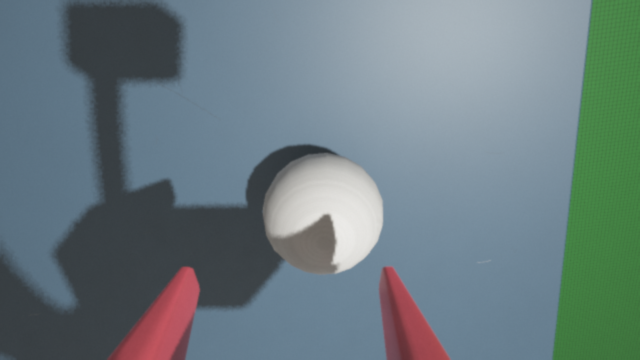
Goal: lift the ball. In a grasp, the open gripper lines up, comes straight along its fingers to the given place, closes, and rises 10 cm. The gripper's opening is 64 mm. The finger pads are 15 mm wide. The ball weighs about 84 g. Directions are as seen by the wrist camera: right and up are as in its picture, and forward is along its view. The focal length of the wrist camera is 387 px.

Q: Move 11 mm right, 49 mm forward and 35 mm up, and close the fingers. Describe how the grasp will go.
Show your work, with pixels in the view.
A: Open fingertips: (252, 178) and (387, 178)
Their height above the table: 50 mm
Way in: clear.
The fingers overlap it by 14 mm from their tips.
They meet a corner or a slope.
That's too steep for friction to hold.
Answer: It slips out as the fingers close.
